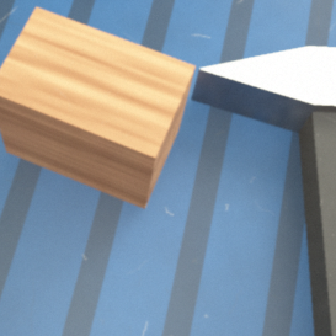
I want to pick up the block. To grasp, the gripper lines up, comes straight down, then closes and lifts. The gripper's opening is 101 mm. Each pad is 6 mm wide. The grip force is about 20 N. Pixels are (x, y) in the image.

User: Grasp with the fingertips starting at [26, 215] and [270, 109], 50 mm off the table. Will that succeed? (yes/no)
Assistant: no
